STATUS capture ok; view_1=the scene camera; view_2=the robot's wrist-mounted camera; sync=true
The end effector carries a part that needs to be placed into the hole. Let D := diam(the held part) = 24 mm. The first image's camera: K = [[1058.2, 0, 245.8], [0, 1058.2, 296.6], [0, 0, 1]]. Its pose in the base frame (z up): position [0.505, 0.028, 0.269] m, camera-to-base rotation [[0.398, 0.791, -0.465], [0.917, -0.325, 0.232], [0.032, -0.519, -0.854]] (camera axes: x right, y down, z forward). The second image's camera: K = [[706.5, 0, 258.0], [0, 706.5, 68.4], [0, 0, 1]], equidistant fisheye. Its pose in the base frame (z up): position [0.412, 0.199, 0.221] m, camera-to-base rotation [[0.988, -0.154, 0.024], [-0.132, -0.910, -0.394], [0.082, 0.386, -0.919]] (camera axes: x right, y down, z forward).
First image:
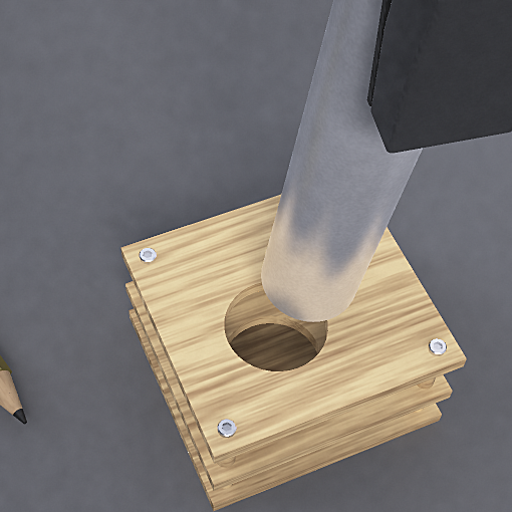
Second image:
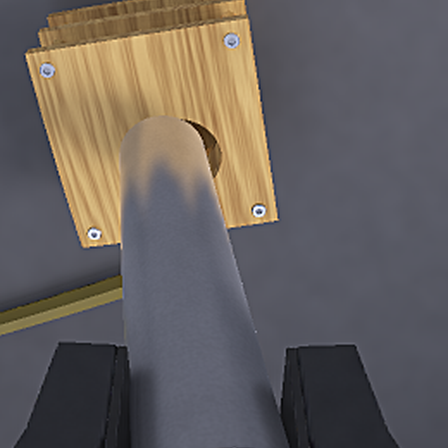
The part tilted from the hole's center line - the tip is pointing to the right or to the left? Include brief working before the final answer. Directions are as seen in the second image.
Tip at [161, 152]
50 mm back along its center line: [176, 251]
If it were straight, that would be at [153, 263]
The difference has a component of 22.0 px to the right
At about 4.57 px/mm, that's 22.0 / 4.57 = 4.8 mm
Its rear end leans asin(4.8 / 50) = 6° that way, so its tip points to the left
Answer: Left

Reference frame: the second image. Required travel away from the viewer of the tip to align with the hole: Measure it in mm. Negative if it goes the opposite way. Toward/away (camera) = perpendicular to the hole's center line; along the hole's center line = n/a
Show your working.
The second image: tip at [161, 152], hole at [177, 158]
The first image: tip at [308, 281], hole at [276, 325]
Let g be the gap along the axis, d the offset away from the second image's camera, and s the offset to the right in the second image
s ≈ -4.7 mm
In the second image it looks -1.5 mm out along the axis: 0.5 g + 0.87 d + 0.02 s = -1.5
In the first image it looks 11.6 mm out along the axis: 0.5 g - 0.24 d - 0.83 s = 11.6
Solving: g = 11.5 mm, d = -8.2 mm
Answer: 8.2

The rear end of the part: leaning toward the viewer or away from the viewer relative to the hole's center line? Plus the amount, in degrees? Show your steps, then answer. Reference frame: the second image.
If it were straight, the part would be seen about 30° from end-on
It's seen about 26° from end-on
Its rear end leans 30 - 26 = 4° toward the viewer, so its tip points away from the viewer
Answer: 4° toward

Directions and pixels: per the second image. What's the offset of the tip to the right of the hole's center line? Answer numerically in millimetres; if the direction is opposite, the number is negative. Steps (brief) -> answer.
Tip at [161, 152], hole at [177, 158]
Gap along the axis ≈ 11.5 mm
Pushed straight in, it lands at [163, 132]
Its miss has a component of 15.8 px to the left
Scale that way ≈ 3.36 px/mm
Offset = 15.8 / 3.36 = 4.7 mm
Answer: -4.7
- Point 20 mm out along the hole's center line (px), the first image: [280, 283]
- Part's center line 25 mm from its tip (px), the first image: [326, 231]
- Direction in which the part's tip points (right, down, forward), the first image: [-0.11, 0.44, 0.89]
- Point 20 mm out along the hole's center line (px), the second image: [176, 194]
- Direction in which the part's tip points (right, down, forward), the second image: [-0.18, -0.33, 0.93]
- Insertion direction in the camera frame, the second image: [-0.08, -0.39, 0.92]
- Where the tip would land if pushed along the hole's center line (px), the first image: [304, 305]

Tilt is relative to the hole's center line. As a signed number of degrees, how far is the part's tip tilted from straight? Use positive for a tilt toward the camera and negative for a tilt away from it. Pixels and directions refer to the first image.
-4°
